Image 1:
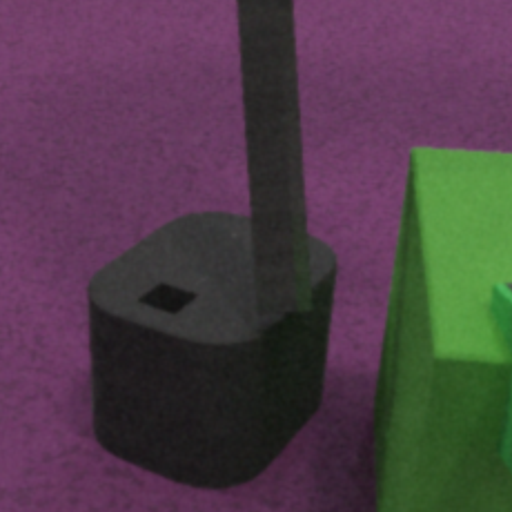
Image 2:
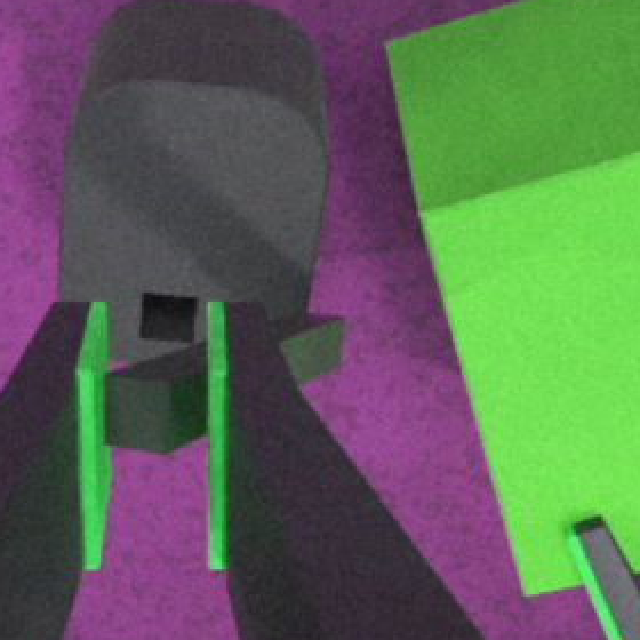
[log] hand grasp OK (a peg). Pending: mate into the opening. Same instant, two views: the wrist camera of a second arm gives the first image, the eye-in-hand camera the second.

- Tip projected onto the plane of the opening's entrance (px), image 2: (318, 325)
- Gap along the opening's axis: 3.6 mm
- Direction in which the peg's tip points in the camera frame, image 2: [0.34, -0.15, 0.93]
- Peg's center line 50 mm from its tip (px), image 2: (208, 384)
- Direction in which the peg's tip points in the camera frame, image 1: [0.07, 1.00, 0.05]
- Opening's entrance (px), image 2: (168, 318)
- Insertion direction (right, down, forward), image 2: [0.04, -0.59, 0.80]
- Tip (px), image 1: (284, 313)
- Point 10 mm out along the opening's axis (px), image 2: (164, 356)

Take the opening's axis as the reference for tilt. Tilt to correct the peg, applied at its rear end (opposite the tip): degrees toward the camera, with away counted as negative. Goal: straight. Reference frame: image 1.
31°

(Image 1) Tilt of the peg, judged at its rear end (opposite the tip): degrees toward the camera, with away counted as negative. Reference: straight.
-31°

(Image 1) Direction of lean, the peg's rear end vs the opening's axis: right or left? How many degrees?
Left, 7°

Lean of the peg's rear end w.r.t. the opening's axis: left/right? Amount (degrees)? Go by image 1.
Left, 7°
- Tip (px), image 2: (319, 338)
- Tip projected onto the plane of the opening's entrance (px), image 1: (283, 330)
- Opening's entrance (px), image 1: (167, 297)

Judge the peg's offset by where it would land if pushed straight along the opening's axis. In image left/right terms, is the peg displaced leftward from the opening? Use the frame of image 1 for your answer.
No

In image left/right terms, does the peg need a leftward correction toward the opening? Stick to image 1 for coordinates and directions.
Yes
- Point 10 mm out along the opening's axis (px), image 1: (168, 248)

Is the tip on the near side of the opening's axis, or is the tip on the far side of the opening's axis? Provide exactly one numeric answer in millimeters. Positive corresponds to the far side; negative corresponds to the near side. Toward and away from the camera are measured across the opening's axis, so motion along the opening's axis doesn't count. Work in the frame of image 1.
-9.4
